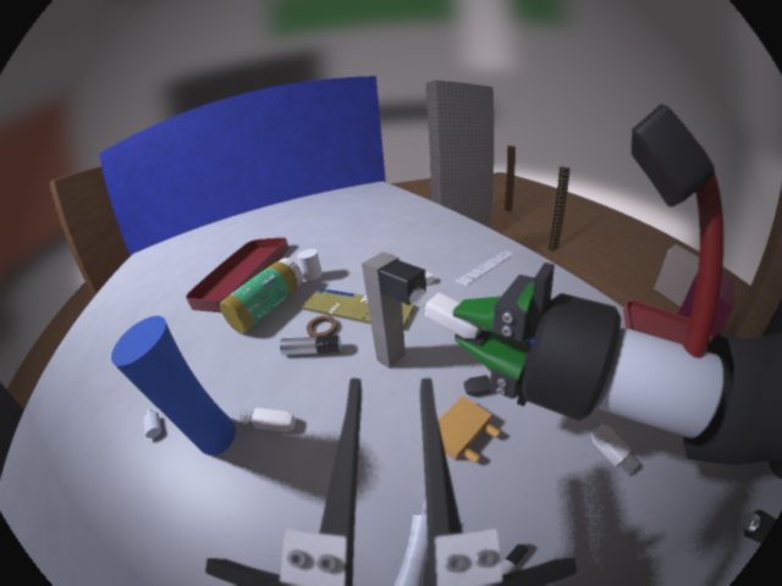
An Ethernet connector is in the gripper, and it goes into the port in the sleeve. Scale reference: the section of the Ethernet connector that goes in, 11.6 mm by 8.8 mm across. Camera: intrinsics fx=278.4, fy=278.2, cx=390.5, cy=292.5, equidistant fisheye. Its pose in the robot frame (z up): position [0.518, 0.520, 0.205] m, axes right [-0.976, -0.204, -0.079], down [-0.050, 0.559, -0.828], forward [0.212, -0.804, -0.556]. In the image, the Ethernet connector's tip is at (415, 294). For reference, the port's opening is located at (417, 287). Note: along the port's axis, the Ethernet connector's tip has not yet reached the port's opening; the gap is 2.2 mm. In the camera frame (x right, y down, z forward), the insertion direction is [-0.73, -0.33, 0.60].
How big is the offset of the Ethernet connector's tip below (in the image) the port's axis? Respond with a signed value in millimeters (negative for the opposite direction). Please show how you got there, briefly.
Tip at (415, 294), port at (417, 287)
Gap along the axis ≈ 2.2 mm
Pushed straight in, it lands at (412, 293)
Its miss has a component of 7.5 px toward the bottom of the picture
Scale that way ≈ 1.41 px/mm
Offset = 7.5 / 1.41 = 5.3 mm
Final answer: 5.3

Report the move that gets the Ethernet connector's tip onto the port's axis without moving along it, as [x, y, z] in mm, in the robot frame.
[-2.8, -4.6, 2.3]

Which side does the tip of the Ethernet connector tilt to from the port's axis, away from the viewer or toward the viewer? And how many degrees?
Toward, 4 degrees

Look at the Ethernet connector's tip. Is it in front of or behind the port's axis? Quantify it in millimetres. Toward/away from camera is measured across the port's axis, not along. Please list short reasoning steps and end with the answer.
Tip at (415, 294), port at (417, 287)
Gap along the axis ≈ 2.2 mm
Pushed straight in, it lands at (412, 293)
Its miss has a component of 1.9 px toward the viewer
Scale that way ≈ 0.75 px/mm
Offset = 1.9 / 0.75 = 2.5 mm
Final answer: In front, 2.5 mm

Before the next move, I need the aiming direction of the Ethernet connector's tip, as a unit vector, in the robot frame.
[0.86, -0.51, 0.11]

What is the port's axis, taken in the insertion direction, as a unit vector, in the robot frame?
[0.86, -0.52, 0.00]

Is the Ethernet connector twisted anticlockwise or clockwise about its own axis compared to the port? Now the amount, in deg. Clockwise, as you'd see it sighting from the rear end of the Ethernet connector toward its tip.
Unclear from this view: probably between 21 degrees clockwise and 13 degrees anticlockwise. I'd look again from closer, or from another side.

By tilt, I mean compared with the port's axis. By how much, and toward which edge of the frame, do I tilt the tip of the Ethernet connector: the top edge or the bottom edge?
4° toward the bottom edge

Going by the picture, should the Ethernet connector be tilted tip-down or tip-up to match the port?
tip-down

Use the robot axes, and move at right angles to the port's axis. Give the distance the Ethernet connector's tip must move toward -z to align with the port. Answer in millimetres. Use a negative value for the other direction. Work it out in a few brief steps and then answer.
Move toward the bottom of the picture ≈ -5.3 mm, along [0.34, 0.56, -0.76]
Move away from the viewer ≈ 2.6 mm, along [-0.39, -0.65, -0.65]
z: -5.3 × -0.76 + 2.6 × -0.65 = 2.3 mm
Final answer: -2.3
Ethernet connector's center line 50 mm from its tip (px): (477, 328)
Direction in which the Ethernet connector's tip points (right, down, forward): [-0.74, -0.42, 0.53]
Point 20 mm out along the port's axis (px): (440, 297)
